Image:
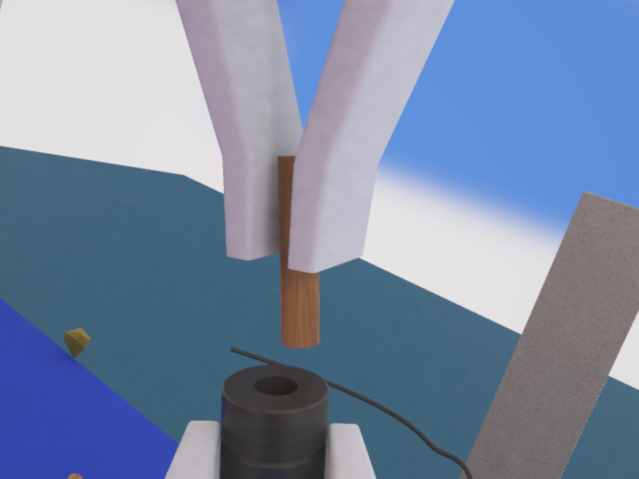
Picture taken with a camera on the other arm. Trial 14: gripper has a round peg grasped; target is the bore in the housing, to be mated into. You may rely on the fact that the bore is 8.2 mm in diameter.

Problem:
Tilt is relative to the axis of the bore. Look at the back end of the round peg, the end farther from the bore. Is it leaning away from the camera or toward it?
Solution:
Away
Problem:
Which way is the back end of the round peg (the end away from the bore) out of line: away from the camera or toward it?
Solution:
Away from the camera
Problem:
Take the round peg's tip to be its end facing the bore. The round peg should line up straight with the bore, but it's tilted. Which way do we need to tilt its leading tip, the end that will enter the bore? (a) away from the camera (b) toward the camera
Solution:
a
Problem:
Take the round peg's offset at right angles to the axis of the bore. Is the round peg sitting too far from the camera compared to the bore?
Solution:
Yes
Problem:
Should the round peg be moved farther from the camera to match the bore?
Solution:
No
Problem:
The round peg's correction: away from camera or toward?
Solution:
Toward the camera.
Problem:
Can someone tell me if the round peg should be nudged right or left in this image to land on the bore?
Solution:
It should be nudged left.
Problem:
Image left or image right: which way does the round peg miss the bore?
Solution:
Image right
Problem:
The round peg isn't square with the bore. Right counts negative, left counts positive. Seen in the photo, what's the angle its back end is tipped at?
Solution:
3°
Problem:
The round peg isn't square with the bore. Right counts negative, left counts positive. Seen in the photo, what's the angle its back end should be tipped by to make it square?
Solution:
-3°
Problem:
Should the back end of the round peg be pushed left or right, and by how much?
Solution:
Right, 3°
